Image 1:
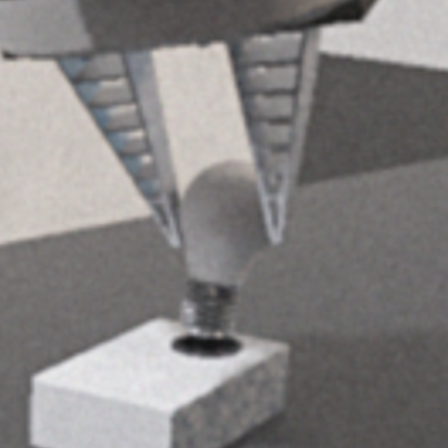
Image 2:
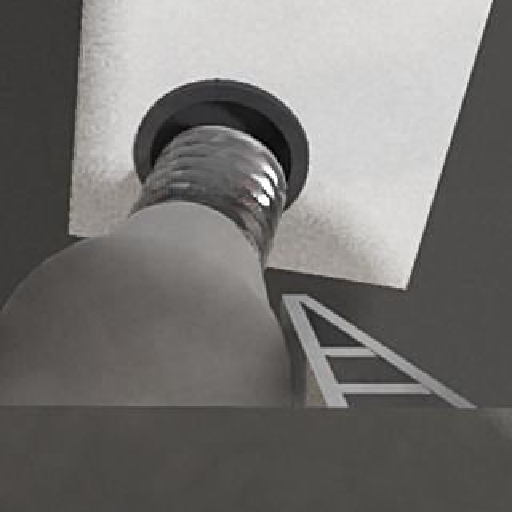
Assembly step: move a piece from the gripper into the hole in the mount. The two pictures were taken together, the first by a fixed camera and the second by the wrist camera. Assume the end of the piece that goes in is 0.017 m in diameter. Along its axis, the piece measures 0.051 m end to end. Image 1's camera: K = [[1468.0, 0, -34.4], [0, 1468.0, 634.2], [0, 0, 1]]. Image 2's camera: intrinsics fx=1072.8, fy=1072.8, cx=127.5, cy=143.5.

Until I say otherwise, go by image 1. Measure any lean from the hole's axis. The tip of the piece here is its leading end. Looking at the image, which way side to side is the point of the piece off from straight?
Left
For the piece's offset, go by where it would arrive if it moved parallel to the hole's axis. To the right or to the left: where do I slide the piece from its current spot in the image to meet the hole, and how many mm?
To the right, 1 mm
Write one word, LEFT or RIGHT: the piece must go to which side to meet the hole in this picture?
RIGHT
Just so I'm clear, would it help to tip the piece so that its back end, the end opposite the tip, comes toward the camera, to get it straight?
No
